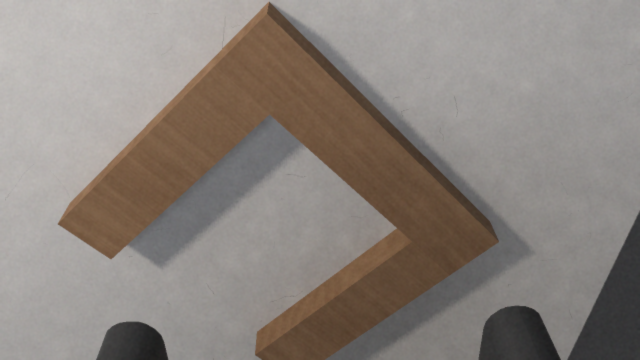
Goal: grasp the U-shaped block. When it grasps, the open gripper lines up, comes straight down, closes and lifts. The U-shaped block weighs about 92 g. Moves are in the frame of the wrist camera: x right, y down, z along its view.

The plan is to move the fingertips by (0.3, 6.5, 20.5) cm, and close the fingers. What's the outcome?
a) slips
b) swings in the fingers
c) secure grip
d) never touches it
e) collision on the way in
a
